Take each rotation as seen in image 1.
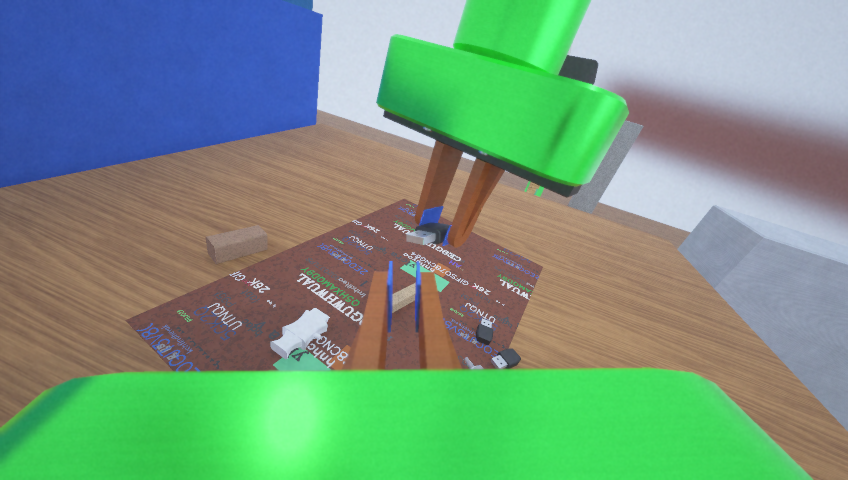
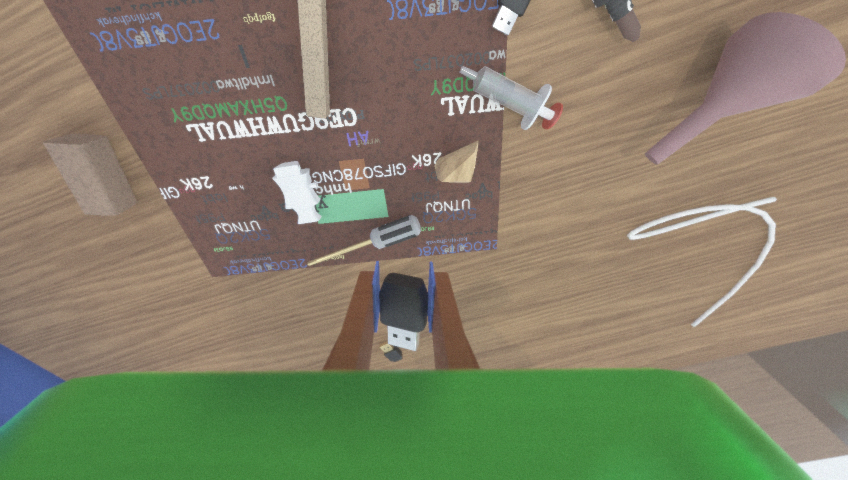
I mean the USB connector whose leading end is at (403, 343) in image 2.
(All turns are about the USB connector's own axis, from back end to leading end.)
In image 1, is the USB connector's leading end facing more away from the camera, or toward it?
toward

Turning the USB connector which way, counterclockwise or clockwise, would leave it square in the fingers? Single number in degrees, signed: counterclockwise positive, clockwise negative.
-19.4

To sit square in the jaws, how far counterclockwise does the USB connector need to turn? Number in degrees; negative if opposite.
-19.4
